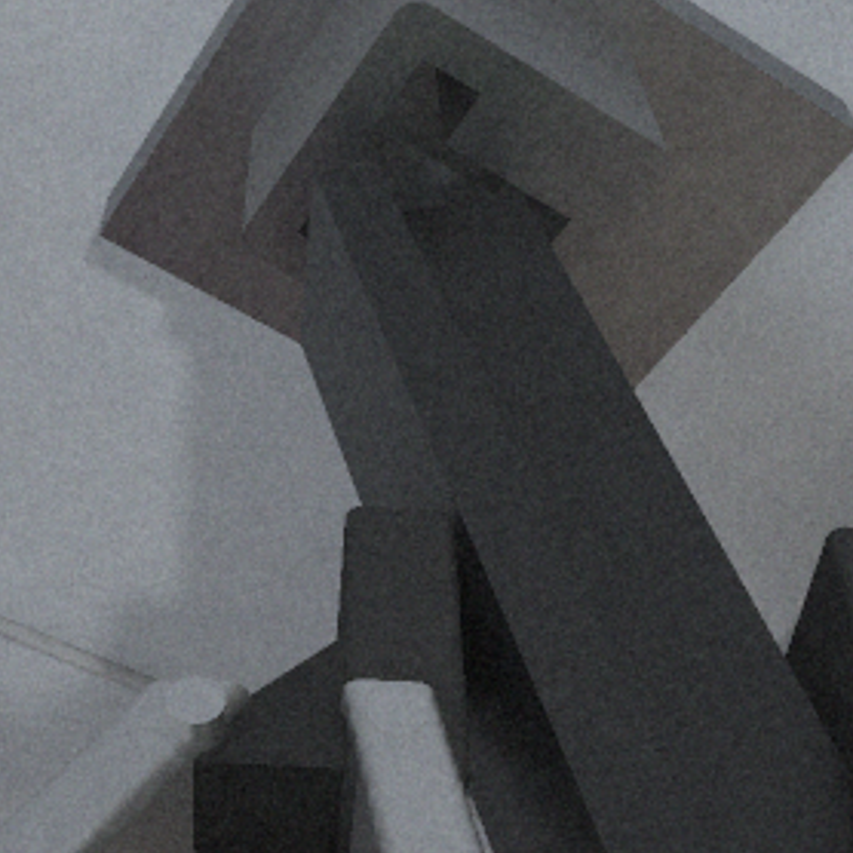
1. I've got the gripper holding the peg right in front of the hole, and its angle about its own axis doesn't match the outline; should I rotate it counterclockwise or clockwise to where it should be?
Rotate it 30° clockwise.

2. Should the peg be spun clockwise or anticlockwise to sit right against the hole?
clockwise

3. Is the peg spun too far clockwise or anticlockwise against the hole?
anticlockwise

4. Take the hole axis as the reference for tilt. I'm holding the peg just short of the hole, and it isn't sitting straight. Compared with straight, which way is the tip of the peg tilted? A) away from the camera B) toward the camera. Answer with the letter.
B

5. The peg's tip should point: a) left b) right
b

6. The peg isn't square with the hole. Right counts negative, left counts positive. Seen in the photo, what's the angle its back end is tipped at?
-14°

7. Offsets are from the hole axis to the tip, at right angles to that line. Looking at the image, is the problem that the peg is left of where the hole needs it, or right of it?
It's left of it.

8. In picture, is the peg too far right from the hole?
No

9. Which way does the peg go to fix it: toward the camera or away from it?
Toward the camera, 1.9 mm.

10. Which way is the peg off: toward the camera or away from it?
Away from the camera, 1.9 mm.
